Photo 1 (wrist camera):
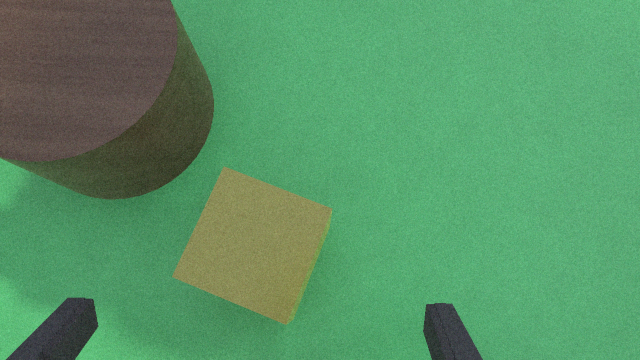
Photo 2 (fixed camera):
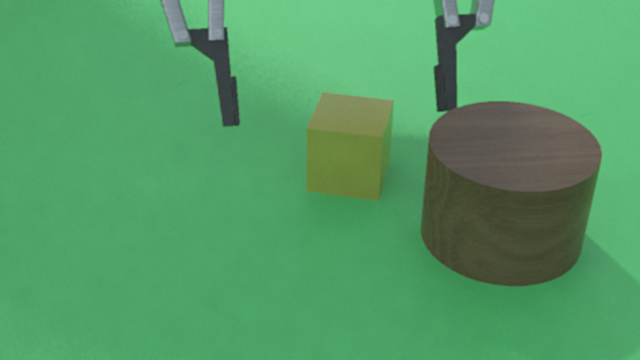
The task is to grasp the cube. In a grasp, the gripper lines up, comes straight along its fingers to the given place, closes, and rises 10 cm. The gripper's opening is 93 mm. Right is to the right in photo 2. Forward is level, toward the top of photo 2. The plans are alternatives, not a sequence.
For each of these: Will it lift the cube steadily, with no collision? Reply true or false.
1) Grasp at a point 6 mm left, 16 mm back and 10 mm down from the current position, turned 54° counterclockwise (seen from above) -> true
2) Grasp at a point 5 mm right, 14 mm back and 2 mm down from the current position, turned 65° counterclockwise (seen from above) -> true
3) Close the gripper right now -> false
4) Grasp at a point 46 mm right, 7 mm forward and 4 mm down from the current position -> false
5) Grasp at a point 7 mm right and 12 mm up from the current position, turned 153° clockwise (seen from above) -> false
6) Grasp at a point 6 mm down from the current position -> false
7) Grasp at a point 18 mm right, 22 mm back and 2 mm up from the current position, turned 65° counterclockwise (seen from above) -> true
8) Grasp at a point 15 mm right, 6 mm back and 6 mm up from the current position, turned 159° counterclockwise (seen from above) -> false
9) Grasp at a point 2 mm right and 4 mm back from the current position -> false
